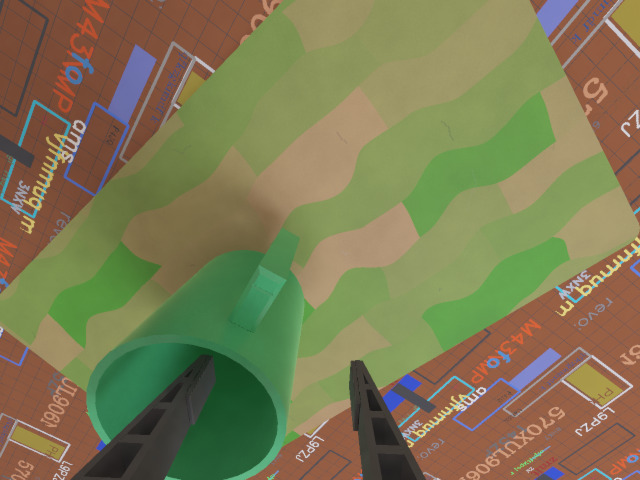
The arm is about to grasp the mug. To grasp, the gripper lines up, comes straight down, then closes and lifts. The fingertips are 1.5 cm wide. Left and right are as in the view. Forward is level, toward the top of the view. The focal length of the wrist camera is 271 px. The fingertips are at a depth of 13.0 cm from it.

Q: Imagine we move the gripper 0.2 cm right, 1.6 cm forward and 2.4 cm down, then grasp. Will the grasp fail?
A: No.

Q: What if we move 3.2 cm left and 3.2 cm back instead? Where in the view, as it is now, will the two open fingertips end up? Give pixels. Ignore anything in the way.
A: (161, 417) and (285, 422)
